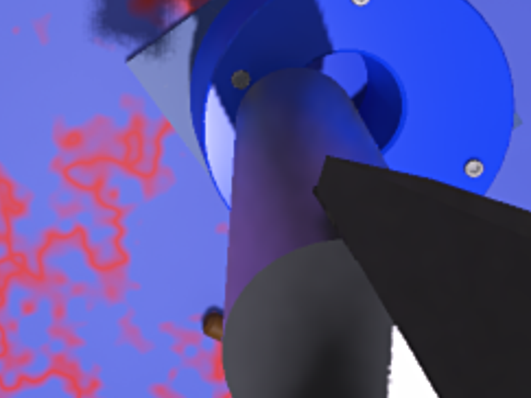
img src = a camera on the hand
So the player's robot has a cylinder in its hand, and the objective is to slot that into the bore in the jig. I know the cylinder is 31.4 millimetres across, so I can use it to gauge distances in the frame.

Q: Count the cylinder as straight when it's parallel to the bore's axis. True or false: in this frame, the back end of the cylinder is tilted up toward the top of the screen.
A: True
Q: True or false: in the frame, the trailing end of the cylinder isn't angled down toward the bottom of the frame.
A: True
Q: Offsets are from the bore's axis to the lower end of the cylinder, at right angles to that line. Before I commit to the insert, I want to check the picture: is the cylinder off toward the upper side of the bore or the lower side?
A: It's off toward the lower side in the picture.
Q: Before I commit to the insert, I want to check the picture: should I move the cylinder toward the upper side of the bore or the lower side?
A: Move it toward the upper side in the picture.
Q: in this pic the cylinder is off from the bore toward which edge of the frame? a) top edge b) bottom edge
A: b
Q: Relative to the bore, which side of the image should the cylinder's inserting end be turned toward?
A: Left
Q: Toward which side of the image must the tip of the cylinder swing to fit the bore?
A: Left
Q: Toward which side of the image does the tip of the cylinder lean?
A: Right
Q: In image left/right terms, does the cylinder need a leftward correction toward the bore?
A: No
